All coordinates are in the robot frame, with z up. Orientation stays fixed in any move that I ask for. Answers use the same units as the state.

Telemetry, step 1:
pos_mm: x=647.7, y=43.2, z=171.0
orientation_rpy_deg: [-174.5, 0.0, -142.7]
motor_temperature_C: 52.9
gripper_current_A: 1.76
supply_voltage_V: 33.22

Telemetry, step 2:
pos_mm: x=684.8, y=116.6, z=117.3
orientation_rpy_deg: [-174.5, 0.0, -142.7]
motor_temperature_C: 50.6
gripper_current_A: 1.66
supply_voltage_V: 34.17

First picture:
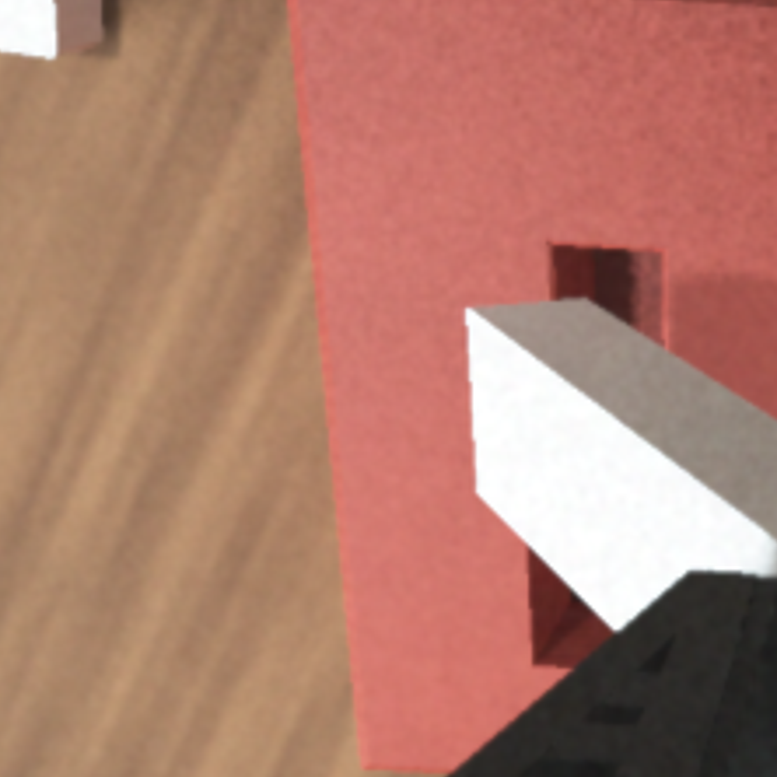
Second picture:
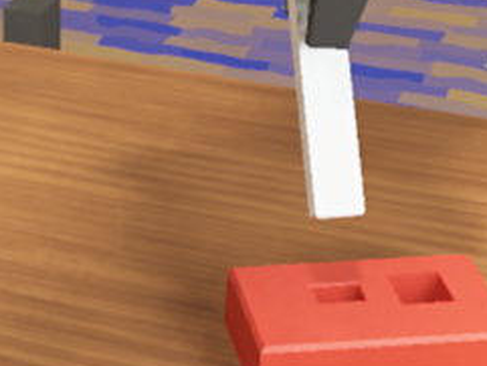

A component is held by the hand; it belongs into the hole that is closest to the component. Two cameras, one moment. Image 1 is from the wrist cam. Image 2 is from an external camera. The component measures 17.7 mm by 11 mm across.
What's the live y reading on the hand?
116.6 mm
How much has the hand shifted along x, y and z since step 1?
x=37.1, y=73.4, z=-53.7
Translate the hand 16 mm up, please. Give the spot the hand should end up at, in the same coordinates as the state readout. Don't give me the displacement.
x=684.8, y=116.6, z=133.3
